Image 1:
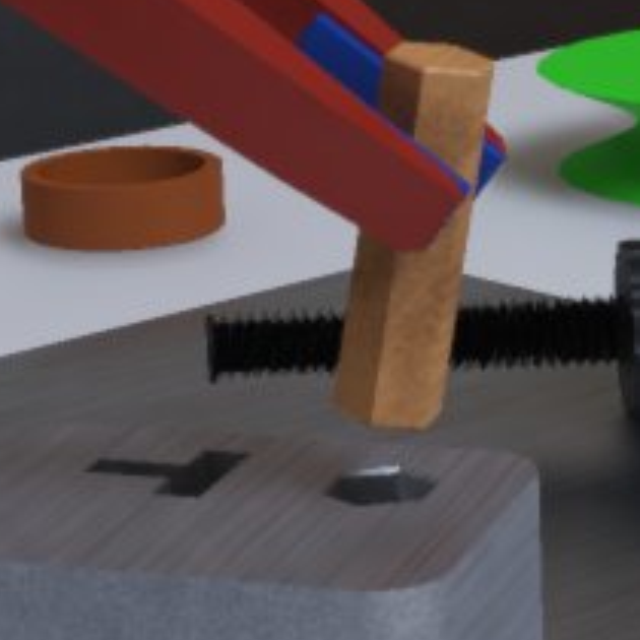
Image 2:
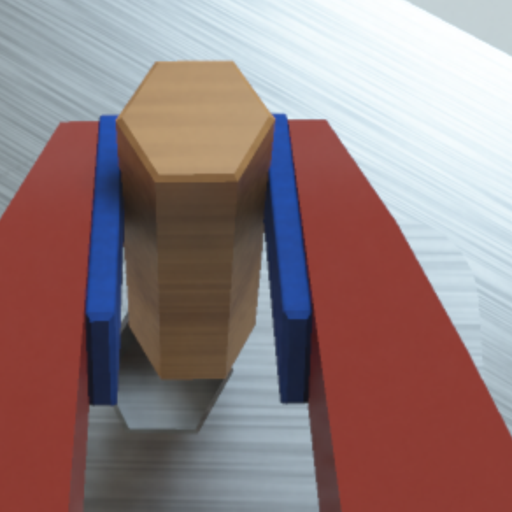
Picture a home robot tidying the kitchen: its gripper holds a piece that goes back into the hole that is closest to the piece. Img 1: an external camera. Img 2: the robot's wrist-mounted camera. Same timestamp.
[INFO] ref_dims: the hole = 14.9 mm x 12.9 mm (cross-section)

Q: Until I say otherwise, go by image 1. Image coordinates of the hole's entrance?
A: (378, 486)
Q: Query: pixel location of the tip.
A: (386, 411)
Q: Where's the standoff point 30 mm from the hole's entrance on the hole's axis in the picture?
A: (369, 253)
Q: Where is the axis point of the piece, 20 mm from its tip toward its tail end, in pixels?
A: (409, 258)
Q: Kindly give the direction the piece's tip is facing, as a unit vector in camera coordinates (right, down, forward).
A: [-0.12, 0.94, 0.32]
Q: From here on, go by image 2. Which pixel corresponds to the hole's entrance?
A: (163, 369)
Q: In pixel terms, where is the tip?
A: (192, 327)
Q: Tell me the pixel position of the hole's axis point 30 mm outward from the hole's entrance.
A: (154, 312)
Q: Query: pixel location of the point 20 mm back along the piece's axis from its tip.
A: (193, 247)
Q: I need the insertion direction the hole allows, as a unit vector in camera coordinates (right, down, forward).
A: [0.02, 0.46, 0.89]
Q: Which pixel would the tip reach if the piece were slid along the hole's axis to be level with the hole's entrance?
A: (193, 347)
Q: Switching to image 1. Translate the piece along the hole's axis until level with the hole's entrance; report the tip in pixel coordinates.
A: (389, 496)
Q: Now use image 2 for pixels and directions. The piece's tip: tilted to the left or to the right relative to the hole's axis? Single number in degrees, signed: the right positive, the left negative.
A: -1.0
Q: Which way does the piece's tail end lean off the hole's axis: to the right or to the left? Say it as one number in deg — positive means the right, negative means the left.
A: 1.0
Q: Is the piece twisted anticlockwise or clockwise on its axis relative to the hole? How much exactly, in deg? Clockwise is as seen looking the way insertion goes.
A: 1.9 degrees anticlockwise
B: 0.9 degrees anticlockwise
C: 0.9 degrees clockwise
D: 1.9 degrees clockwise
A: A
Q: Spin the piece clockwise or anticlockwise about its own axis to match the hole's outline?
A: clockwise
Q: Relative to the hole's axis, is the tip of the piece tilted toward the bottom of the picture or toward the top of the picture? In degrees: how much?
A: 10.8 degrees down
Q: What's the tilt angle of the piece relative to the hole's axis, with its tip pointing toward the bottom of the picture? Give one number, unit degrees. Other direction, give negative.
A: 10.8
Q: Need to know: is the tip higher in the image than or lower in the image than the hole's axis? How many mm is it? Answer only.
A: 2.5 mm higher
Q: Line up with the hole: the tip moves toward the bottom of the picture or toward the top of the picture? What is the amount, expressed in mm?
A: 2.5 mm down
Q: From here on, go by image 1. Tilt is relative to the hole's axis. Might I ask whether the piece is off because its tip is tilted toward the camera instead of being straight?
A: No
